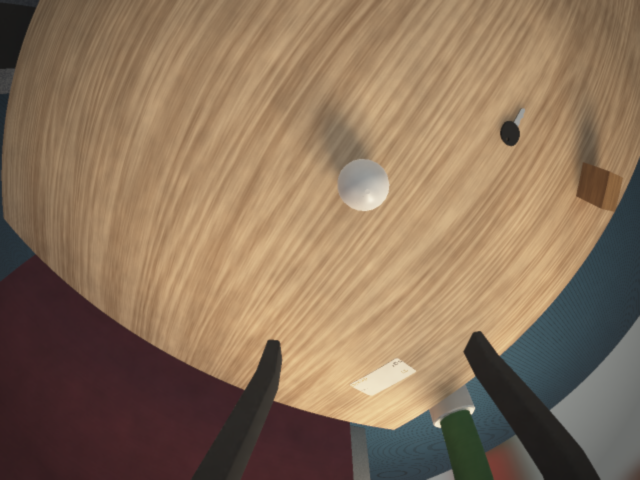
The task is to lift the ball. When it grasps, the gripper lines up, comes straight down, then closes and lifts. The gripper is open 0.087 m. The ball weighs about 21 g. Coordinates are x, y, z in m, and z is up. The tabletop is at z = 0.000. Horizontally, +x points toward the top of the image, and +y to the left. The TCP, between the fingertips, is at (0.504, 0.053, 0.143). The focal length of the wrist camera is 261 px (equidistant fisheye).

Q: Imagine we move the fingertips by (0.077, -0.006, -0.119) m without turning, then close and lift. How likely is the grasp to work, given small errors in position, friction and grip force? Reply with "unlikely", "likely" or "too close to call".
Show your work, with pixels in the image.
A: Open fingertips: (305, 139) and (421, 145)
Their height above the table: 0.024 m
Way in: clear.
Between the pads: nothing. They close 0.008 m to the side of it.
Answer: unlikely
